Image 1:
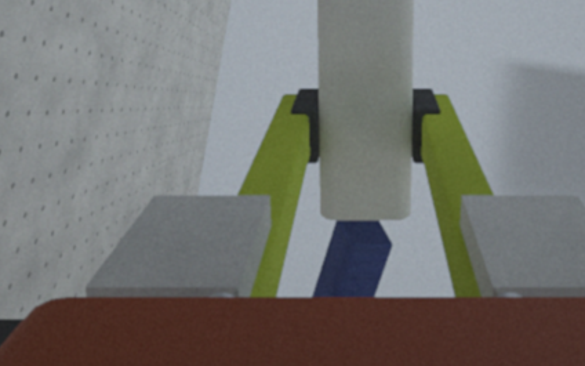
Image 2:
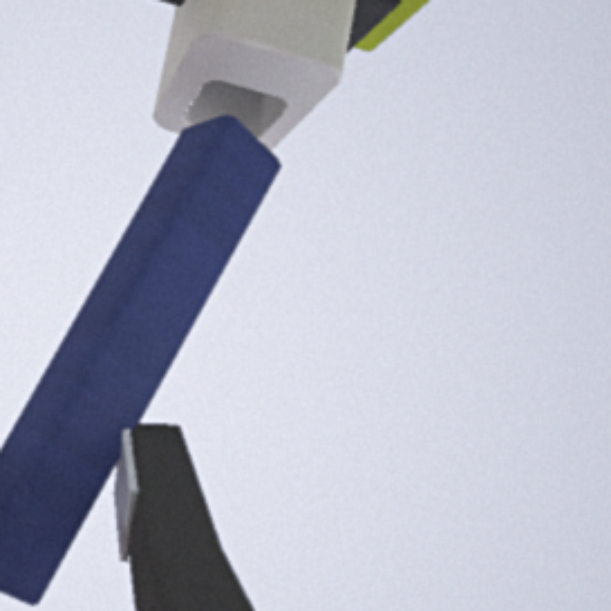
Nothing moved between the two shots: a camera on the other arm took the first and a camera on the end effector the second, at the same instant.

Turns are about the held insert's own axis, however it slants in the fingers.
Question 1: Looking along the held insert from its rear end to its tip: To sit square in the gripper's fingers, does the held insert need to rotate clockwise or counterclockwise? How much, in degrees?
counterclockwise, 27 deg
